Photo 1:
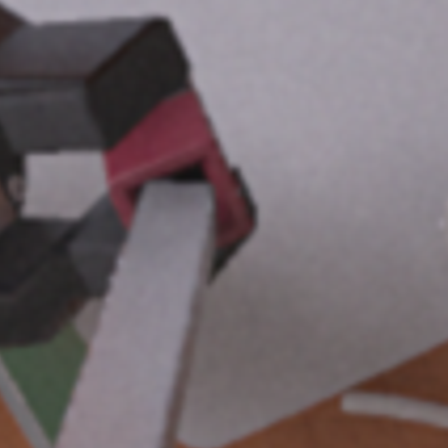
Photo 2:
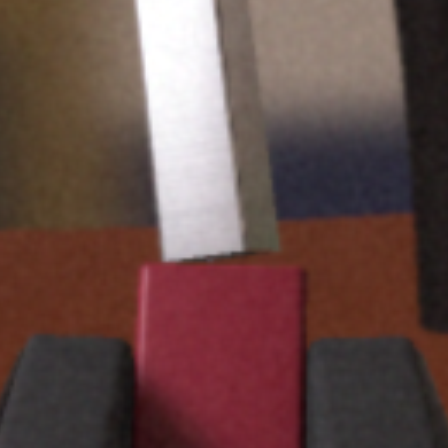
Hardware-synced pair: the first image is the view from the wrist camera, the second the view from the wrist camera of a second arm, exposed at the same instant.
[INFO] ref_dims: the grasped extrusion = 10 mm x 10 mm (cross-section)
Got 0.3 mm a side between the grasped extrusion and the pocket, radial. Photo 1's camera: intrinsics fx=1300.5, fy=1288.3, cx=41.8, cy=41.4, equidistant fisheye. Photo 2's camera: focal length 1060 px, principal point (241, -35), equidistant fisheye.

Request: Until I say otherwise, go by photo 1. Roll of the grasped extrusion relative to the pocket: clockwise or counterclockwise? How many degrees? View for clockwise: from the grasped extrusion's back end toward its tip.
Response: 22 deg clockwise
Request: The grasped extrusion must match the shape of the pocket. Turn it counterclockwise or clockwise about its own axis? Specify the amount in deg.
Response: 22 deg counterclockwise
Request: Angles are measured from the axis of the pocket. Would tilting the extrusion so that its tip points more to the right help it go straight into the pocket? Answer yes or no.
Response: no
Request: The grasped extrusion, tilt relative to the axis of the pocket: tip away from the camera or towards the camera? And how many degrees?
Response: 6 deg away
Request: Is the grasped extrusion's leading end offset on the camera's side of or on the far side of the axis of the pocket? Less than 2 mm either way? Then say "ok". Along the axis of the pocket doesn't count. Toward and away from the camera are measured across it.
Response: ok
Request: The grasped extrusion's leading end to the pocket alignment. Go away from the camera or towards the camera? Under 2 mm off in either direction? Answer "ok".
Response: ok
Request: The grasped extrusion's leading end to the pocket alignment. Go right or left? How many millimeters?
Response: 1 mm right
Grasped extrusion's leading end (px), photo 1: (179, 216)
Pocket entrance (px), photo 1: (181, 208)
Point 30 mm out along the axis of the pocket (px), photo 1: (211, 316)
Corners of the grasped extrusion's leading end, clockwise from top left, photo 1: (144, 182), (215, 184), (214, 249), (144, 246)
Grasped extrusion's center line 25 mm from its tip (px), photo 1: (159, 295)
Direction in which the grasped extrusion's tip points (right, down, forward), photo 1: [0.20, -0.27, 0.94]
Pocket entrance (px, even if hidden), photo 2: (226, 282)
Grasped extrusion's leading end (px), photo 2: (222, 256)
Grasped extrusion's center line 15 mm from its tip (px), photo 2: (207, 121)
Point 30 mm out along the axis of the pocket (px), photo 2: (233, 31)
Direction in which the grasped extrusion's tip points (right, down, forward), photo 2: [0.12, 0.94, -0.32]
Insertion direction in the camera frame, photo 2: [-0.02, 0.87, -0.49]
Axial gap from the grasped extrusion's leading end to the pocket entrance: 3 mm
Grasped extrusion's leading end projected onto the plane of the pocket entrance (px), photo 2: (221, 281)
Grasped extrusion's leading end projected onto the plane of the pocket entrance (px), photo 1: (177, 207)
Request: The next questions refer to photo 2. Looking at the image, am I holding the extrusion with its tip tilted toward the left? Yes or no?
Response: No
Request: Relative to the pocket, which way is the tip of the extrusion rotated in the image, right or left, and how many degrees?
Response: Right, 8 degrees
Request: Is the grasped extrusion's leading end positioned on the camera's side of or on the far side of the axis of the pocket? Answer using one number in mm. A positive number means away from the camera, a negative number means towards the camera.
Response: 0
